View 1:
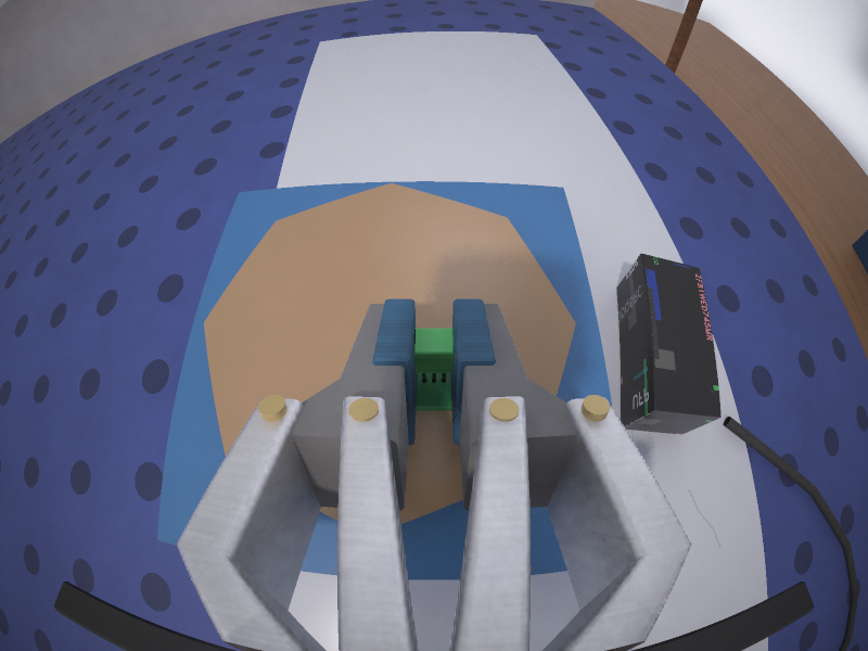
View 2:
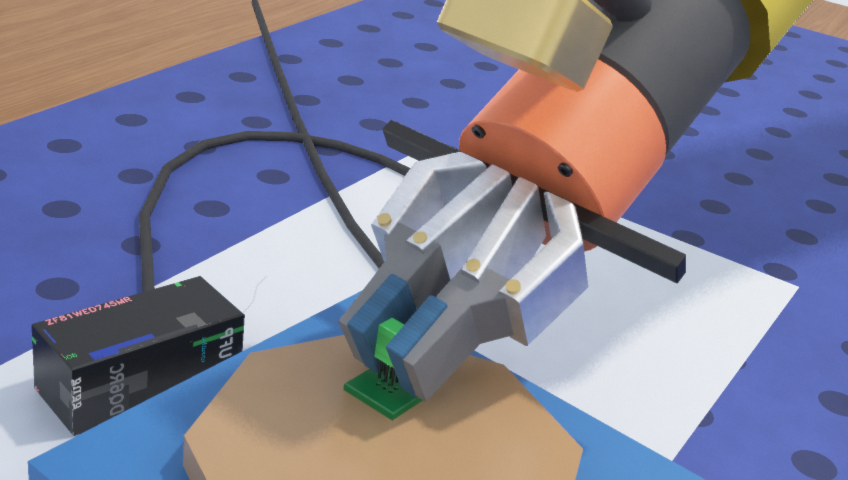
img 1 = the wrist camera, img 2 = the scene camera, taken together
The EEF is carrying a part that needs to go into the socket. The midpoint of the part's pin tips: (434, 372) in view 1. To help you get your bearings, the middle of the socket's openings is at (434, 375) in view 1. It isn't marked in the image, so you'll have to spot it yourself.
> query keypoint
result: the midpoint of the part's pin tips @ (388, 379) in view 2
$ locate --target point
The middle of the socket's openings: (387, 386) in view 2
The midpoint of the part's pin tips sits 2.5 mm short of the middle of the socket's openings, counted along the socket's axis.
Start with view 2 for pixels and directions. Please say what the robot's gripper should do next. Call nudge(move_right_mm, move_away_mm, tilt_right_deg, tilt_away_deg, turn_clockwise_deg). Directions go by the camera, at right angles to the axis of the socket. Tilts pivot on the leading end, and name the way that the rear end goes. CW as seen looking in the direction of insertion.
nudge(0.0, 0.0, 0, 0, 0)
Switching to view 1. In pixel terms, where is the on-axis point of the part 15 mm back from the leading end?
(434, 350)
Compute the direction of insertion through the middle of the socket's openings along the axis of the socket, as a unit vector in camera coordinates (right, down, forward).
[-0.01, 0.45, 0.89]
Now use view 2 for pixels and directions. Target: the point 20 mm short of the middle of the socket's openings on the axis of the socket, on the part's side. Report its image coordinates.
(394, 333)
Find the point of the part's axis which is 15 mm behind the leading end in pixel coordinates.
(394, 340)
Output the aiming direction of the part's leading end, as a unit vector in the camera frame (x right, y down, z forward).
[-0.14, 0.87, 0.48]
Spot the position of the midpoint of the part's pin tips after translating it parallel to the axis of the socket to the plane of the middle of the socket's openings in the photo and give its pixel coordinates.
(387, 386)
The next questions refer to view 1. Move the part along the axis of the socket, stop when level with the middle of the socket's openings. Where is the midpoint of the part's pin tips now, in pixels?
(434, 376)
